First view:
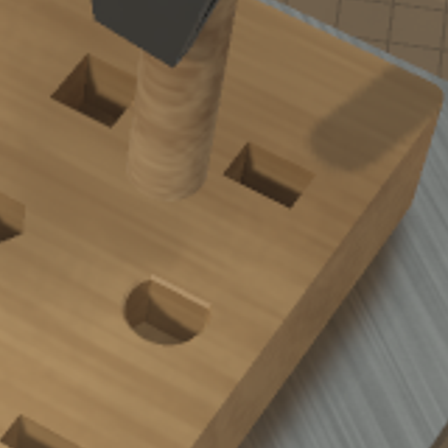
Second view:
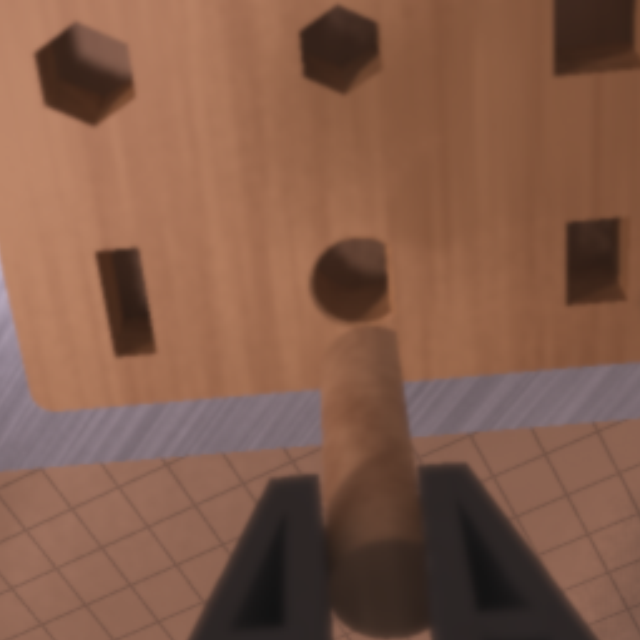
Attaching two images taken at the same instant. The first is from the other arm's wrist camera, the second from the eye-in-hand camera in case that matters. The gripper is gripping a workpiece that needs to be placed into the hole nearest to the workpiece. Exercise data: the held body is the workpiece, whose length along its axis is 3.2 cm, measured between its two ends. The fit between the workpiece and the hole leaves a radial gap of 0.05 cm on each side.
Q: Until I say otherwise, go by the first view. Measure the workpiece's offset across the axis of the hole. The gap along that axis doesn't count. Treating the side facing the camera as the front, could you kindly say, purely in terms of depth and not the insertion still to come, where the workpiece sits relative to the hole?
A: Behind it
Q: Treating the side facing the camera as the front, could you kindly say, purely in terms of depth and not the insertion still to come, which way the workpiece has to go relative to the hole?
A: Toward the front
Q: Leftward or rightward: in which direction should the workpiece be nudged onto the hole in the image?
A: Rightward
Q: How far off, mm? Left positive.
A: 2.5 mm
